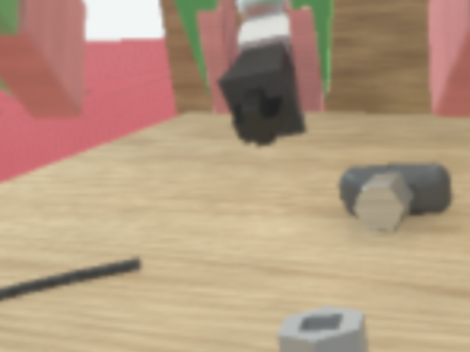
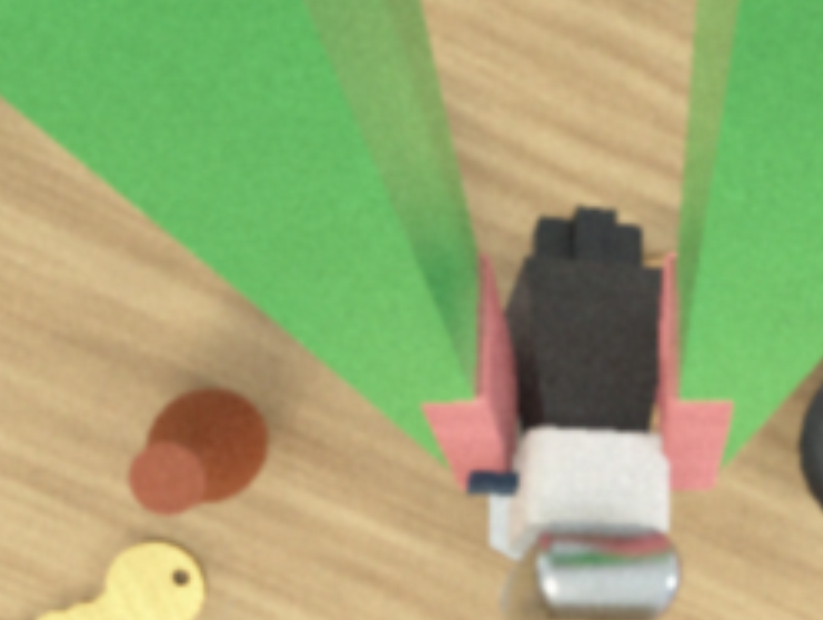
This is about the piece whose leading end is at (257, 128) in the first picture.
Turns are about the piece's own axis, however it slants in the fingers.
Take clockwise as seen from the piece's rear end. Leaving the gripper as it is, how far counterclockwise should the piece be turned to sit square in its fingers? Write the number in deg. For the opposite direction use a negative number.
12.4
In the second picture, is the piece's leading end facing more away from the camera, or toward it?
Away
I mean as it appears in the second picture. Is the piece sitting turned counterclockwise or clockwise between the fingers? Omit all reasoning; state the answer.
Clockwise
